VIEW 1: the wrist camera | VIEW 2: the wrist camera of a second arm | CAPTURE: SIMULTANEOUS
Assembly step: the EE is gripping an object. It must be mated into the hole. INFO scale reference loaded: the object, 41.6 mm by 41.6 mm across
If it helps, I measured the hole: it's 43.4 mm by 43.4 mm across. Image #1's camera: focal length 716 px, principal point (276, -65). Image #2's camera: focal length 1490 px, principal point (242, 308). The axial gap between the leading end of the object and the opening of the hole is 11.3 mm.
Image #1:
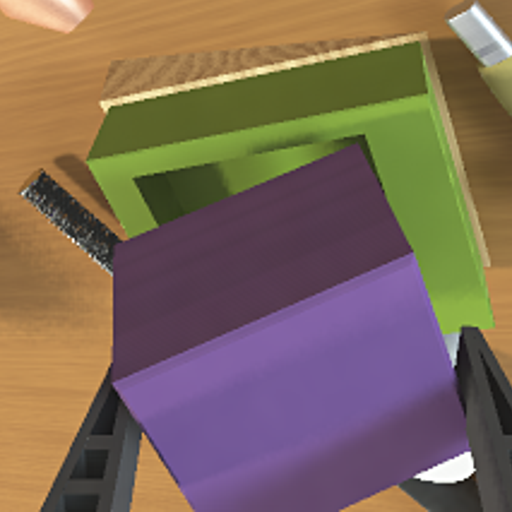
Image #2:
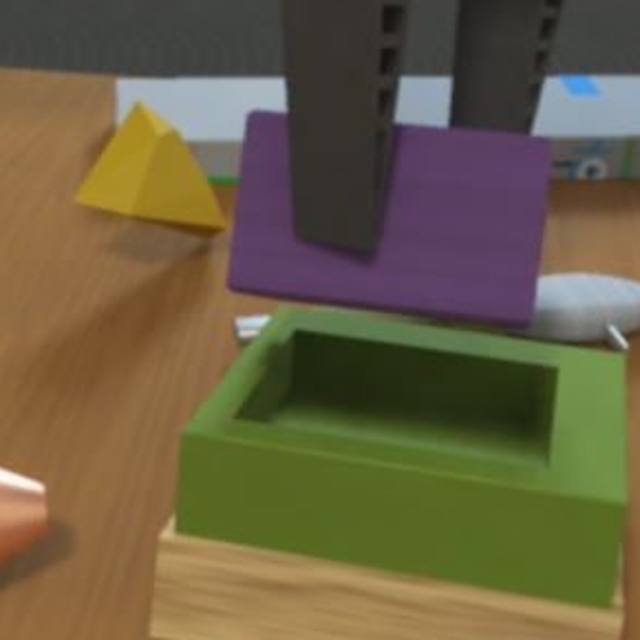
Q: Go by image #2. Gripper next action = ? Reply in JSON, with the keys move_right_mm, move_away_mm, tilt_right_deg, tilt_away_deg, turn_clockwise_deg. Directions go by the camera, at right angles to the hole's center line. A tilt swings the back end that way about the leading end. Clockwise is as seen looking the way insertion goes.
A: {"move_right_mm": 3.9, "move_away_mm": -1.8, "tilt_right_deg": 0, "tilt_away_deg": -18, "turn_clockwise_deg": 0}

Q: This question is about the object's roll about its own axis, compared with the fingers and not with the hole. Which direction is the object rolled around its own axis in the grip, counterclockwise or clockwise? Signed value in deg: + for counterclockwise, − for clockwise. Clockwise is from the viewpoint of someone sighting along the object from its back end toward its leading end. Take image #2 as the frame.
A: 18.8
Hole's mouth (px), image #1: (281, 242)
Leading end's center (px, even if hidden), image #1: (277, 278)
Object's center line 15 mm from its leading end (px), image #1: (297, 355)
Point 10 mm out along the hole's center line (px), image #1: (277, 289)
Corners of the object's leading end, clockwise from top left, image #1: (121, 242), (352, 145), (412, 310), (209, 399)
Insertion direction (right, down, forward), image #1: [0.08, -0.44, 0.89]
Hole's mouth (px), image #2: (407, 390)
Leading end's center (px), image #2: (389, 312)
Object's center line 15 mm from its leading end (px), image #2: (401, 212)
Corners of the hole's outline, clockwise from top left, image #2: (294, 328), (559, 367), (548, 468), (232, 418)
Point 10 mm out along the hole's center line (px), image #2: (414, 327)
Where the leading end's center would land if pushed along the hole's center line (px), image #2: (381, 383)
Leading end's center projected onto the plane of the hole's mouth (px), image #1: (282, 225)

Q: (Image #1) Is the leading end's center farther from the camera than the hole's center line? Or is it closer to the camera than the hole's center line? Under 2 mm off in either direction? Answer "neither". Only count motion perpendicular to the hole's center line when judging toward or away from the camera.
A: Closer
